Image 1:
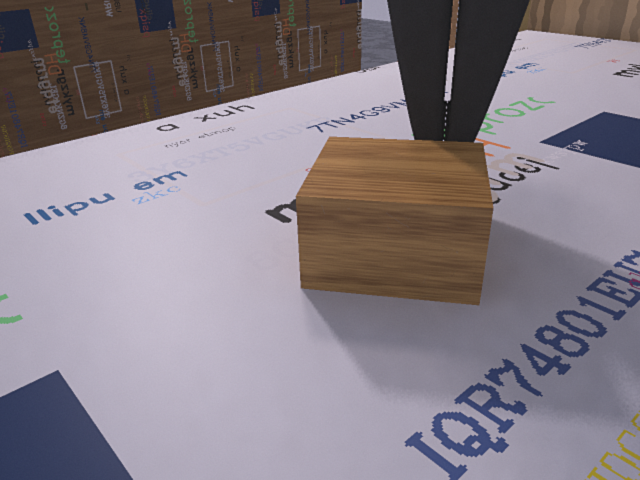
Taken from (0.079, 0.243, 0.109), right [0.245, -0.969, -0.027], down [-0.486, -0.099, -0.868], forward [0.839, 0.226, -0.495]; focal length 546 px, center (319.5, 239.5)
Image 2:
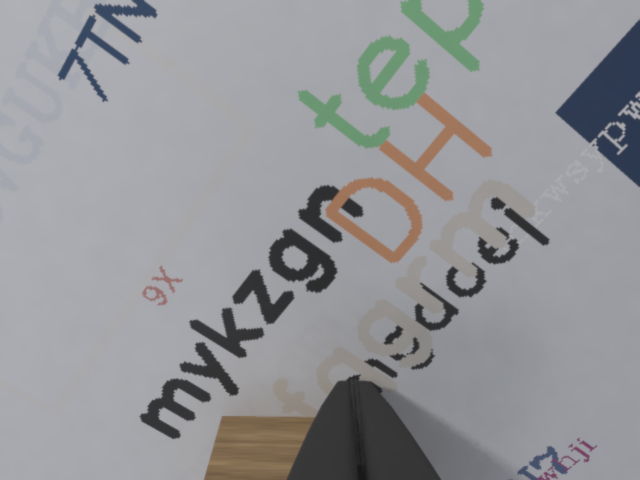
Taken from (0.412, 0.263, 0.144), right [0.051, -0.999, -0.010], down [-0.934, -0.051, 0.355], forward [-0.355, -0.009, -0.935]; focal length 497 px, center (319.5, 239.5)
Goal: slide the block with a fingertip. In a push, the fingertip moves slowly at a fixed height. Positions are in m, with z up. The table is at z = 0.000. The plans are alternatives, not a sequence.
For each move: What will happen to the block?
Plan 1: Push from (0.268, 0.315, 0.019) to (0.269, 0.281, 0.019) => It slides, and turns clockwise by about 10° (seen from above).
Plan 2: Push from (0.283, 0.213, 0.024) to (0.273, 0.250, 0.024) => It slides, and turns counterclockwise by about 15° (seen from above).
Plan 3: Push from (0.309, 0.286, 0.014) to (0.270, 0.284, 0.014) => It slides, and turns counterclockwise by about 15° (seen from above).
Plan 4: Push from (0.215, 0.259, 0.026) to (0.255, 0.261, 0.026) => It slides along with almost no turn.
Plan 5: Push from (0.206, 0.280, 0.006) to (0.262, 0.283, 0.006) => It slides, and turns clockwise by about 25° (seen from above).
